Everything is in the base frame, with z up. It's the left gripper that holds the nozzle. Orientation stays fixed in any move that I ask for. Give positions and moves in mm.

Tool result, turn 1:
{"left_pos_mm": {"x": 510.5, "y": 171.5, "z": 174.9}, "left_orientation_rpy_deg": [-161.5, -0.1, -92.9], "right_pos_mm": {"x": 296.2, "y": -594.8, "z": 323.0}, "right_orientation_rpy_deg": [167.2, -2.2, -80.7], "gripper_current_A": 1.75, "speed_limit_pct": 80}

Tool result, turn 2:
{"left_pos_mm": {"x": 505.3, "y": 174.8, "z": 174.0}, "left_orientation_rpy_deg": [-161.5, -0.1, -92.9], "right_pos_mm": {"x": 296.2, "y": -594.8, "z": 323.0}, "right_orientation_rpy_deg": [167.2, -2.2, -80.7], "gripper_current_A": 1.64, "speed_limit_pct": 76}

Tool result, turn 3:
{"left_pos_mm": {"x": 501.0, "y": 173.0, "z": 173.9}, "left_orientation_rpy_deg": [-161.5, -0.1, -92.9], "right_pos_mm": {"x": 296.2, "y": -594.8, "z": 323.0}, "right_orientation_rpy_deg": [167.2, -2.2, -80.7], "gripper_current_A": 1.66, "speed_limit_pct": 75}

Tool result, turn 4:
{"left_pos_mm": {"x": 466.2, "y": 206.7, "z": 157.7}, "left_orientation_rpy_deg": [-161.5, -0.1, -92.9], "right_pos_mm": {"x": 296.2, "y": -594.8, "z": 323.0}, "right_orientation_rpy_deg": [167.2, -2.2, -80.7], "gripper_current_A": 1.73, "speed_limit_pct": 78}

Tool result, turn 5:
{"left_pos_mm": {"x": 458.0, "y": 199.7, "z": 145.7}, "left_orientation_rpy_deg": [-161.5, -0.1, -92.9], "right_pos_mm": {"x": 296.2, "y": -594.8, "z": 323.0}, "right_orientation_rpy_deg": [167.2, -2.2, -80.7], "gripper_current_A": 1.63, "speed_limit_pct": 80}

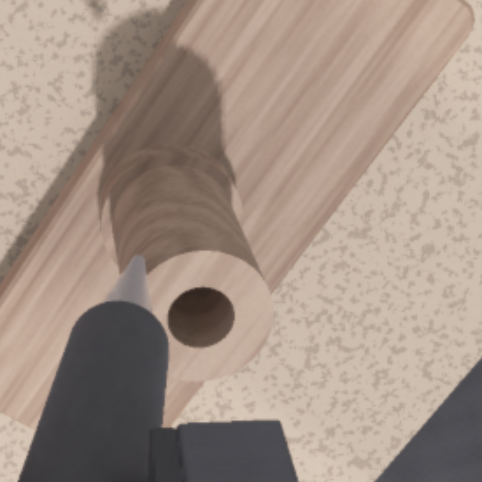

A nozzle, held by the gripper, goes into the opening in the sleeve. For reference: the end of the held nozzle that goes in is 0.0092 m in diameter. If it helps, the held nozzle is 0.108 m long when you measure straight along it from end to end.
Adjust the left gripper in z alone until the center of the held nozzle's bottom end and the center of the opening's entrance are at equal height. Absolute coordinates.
{"x": 458.0, "y": 199.7, "z": 145.4}
